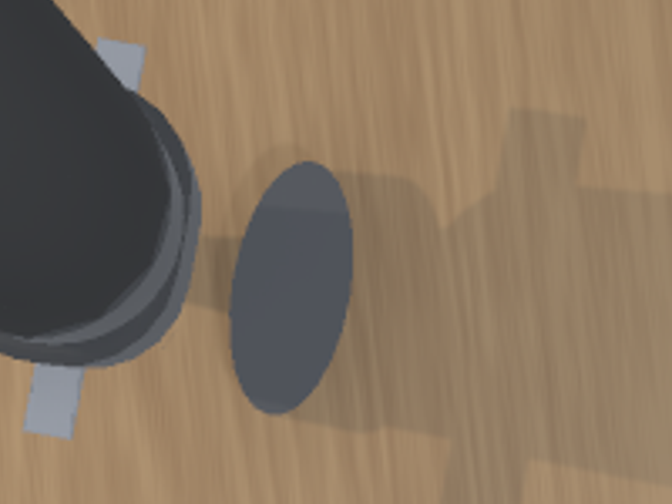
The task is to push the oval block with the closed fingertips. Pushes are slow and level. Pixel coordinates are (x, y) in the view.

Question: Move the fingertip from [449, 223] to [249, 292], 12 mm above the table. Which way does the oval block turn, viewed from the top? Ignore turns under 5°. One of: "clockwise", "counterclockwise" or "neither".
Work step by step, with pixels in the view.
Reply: In the view, it goes mostly left.
The center of mass is at [291, 289].
The push's line passes above the center of mass.
Pushing left, above the center of mass, turns it counterclockwise.
Answer: counterclockwise
